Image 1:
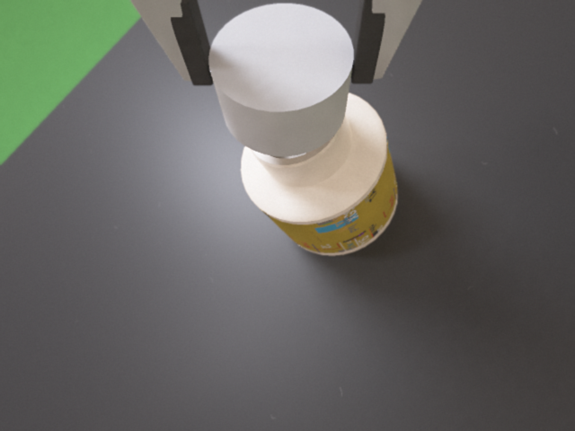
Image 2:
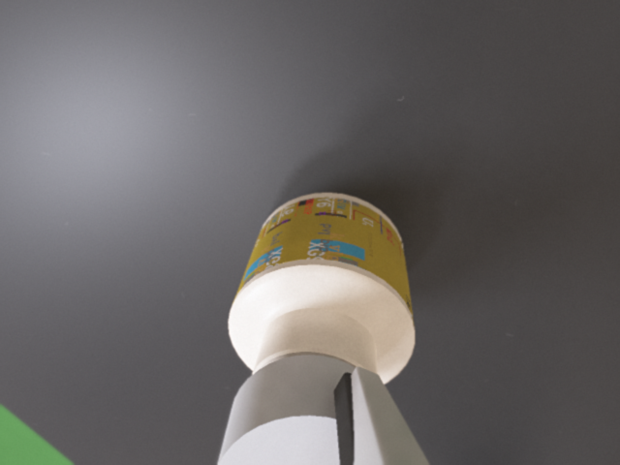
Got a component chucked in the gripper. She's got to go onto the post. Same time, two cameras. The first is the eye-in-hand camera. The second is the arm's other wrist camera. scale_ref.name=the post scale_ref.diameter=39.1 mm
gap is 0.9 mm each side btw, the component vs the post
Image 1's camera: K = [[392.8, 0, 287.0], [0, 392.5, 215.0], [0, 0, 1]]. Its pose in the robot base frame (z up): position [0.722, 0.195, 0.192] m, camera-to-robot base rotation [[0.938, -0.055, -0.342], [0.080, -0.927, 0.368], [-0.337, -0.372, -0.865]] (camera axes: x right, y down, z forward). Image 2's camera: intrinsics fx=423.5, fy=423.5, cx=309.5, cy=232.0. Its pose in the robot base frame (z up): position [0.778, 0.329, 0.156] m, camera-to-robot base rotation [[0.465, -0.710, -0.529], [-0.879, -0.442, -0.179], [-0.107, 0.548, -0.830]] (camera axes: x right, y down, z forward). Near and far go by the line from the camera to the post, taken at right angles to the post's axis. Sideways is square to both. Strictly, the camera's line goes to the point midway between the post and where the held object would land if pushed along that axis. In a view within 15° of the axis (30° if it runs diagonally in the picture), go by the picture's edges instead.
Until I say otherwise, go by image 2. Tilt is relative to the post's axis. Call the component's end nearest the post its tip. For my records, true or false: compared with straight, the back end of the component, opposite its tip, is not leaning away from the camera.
True

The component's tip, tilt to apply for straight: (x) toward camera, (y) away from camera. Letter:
x

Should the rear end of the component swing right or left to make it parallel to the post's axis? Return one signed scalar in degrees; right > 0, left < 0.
-5

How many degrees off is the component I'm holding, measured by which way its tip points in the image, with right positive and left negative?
-5°

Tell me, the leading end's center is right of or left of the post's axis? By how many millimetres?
left, 0.5 mm

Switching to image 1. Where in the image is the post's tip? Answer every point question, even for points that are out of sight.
(292, 121)

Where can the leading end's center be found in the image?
(284, 104)

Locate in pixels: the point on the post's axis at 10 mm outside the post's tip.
(283, 105)

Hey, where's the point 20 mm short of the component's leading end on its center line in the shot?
(281, 62)

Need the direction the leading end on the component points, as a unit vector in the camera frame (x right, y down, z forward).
[0.04, 0.41, 0.91]

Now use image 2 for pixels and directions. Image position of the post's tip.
(313, 393)

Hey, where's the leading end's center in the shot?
(308, 421)

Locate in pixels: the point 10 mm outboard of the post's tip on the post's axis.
(309, 424)

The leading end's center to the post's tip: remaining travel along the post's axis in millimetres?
9.5 mm

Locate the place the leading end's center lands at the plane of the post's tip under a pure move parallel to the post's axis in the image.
(311, 392)

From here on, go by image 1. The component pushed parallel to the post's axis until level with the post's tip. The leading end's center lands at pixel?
(293, 120)
